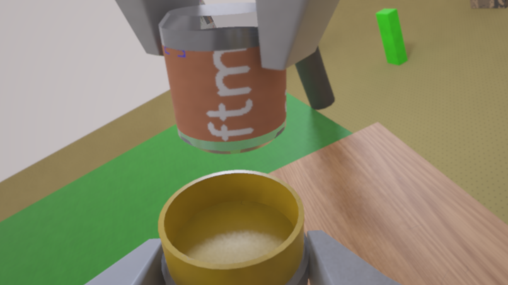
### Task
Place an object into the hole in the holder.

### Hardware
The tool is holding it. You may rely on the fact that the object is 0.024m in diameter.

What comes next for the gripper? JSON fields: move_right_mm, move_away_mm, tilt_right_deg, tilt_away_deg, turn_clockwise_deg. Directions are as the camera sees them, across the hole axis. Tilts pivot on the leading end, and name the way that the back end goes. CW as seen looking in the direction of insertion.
{"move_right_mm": -2.2, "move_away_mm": -3.3, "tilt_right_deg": 0, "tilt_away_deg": 0, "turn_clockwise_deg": 0}
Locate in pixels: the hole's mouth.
(231, 210)
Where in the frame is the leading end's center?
(233, 131)
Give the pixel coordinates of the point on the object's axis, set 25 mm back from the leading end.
(222, 14)
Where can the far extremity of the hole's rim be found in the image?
(228, 173)
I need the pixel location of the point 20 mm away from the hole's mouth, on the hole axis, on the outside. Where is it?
(223, 138)
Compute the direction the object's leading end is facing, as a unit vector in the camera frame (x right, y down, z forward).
[0.05, 0.88, 0.48]
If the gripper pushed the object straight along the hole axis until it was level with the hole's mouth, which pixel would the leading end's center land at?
(239, 200)
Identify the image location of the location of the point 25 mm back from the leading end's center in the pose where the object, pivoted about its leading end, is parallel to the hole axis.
(221, 14)
